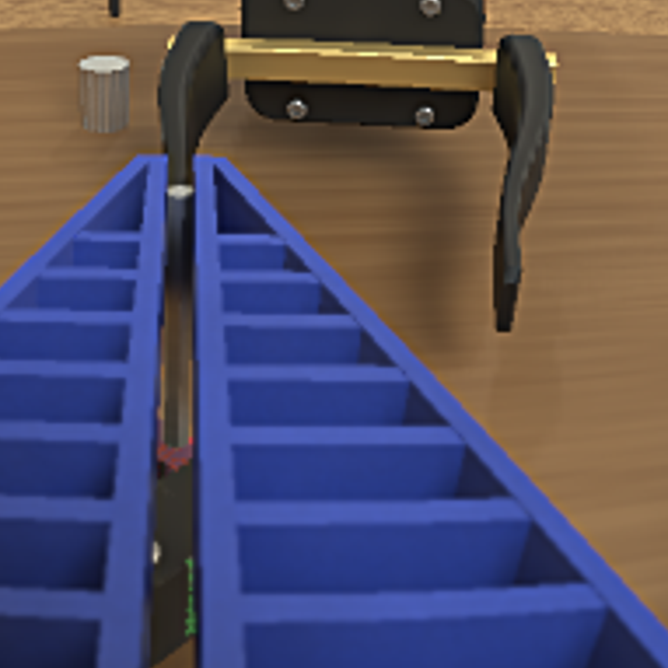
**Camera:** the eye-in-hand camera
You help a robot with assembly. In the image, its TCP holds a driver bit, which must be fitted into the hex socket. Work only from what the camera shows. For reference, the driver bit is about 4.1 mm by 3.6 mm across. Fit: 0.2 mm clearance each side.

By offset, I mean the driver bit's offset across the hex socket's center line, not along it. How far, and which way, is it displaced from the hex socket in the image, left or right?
3 mm right

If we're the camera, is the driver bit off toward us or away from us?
away from us

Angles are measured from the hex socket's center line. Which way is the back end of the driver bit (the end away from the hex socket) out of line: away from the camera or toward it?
Away from the camera

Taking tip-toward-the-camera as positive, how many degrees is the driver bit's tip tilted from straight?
4.3 degrees
